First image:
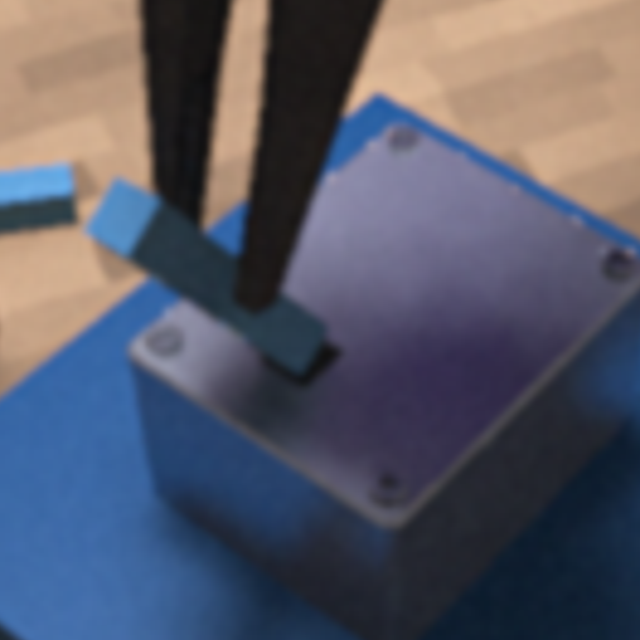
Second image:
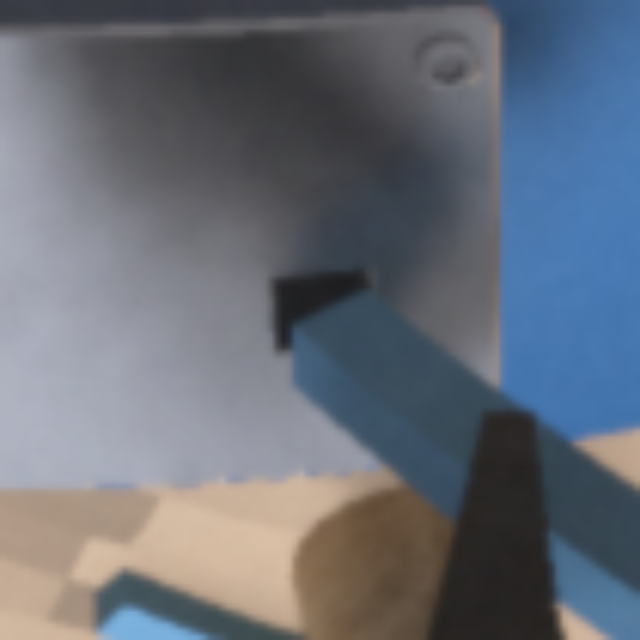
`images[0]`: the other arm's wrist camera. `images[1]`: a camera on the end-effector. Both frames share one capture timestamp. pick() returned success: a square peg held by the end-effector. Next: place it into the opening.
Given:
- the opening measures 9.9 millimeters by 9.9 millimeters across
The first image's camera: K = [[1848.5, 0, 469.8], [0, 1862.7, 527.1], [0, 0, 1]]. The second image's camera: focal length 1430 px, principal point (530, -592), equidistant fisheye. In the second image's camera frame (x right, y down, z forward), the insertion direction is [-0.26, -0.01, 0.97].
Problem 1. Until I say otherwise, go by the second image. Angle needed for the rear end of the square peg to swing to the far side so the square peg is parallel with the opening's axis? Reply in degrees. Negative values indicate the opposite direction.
-13
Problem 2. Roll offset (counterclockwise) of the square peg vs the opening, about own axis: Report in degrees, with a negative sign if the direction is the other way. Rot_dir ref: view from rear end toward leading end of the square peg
0
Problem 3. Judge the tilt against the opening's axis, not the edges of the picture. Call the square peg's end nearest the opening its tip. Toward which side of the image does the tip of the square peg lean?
Left
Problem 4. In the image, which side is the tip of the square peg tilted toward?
Left
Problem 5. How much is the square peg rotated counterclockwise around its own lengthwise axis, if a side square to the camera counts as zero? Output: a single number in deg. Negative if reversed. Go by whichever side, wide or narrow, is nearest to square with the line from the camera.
-32
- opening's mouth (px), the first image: (302, 355)
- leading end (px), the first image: (295, 339)
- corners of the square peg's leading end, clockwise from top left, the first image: (289, 304), (330, 327), (300, 375), (260, 352)
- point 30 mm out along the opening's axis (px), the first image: (292, 227)
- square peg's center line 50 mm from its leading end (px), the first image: (128, 221)
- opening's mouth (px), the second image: (324, 312)
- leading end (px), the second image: (331, 338)
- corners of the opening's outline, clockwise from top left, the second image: (272, 280), (370, 271), (373, 343), (278, 352)
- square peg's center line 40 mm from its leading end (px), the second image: (630, 568)
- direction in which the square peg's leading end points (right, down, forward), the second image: [-0.71, -0.15, 0.69]
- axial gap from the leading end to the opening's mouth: 3.2 mm
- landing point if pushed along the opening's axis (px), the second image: (326, 320)
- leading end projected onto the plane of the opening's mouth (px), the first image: (296, 352)
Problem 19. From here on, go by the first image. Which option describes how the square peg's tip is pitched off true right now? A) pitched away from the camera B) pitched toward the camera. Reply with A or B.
A
